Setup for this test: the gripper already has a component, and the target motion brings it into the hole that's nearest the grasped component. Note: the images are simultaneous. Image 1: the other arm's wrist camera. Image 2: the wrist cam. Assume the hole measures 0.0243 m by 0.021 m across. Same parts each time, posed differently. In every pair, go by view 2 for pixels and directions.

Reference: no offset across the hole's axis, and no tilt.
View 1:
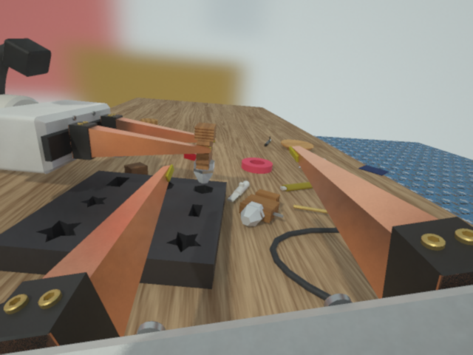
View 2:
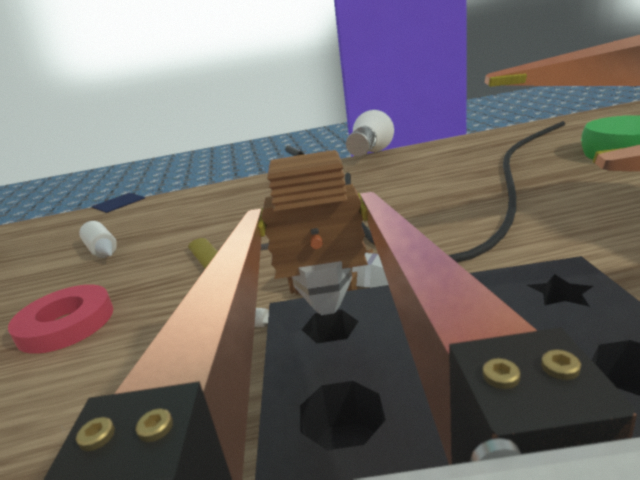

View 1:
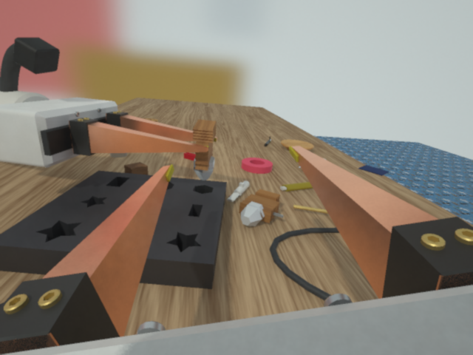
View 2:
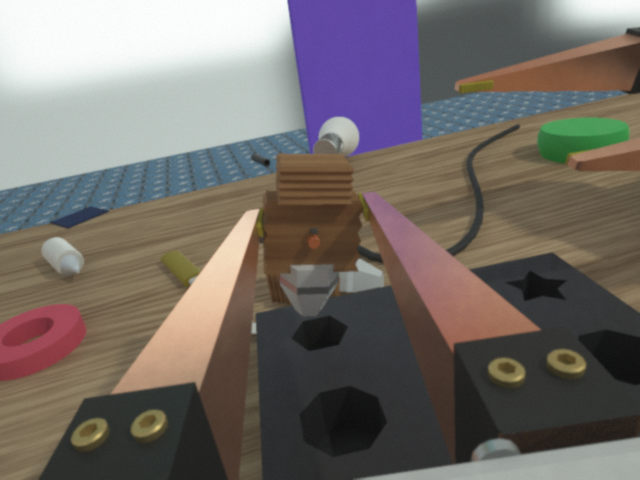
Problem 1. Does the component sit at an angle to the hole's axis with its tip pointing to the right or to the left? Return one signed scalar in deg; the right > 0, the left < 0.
-10
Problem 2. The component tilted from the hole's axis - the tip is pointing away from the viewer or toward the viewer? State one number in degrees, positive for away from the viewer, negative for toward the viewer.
-1
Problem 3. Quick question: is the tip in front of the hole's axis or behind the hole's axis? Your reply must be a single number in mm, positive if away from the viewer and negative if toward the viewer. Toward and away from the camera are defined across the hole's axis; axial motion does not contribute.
0
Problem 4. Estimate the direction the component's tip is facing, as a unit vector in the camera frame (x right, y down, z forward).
[-0.04, 0.92, 0.40]
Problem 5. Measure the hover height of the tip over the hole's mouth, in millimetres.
12

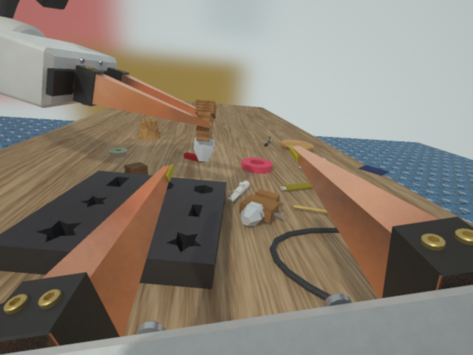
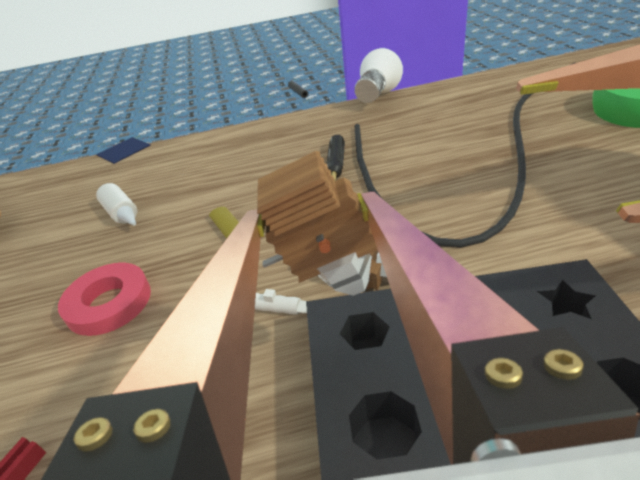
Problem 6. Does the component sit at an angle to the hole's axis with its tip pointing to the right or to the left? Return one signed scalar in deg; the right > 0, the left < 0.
19
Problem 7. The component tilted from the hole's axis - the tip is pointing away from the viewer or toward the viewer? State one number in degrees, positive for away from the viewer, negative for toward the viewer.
4
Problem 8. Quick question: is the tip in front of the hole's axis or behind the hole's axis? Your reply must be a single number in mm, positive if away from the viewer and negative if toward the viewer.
-1
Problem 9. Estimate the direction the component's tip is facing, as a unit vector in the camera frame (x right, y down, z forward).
[0.44, 0.66, 0.61]
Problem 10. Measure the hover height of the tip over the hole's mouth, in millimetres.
32
